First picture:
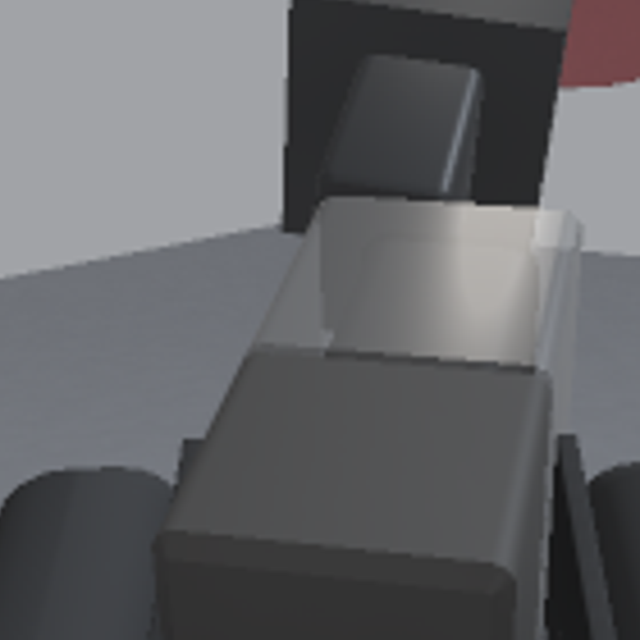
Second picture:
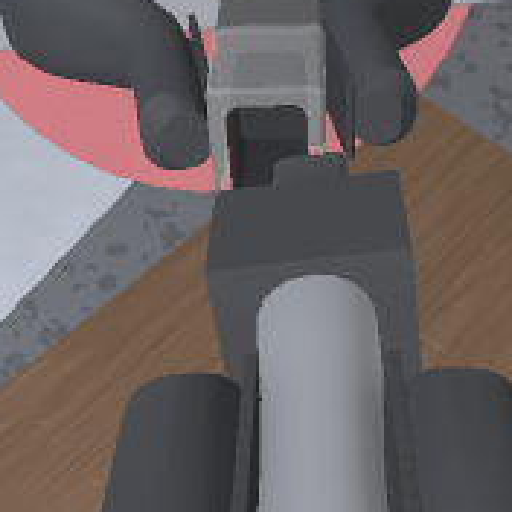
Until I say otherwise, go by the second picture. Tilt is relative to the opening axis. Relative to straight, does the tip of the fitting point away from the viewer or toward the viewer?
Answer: away
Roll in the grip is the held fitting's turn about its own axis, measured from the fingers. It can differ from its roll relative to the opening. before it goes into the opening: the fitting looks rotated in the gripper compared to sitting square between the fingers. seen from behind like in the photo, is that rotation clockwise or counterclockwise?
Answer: counterclockwise
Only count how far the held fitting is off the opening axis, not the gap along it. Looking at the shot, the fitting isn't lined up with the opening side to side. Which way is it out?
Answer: Right
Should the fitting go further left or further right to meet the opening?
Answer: left
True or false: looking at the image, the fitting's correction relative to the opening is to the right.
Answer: False
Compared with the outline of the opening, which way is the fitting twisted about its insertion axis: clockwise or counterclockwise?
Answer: It's twisted counterclockwise.
